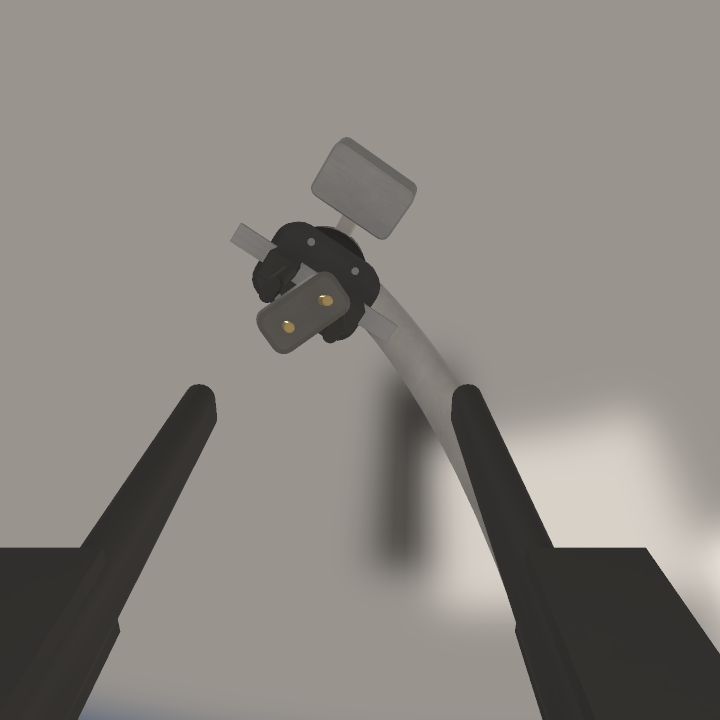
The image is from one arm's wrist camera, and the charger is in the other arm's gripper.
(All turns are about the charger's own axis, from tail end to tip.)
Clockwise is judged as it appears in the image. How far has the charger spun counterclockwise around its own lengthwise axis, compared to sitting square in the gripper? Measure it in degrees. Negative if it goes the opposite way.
-22
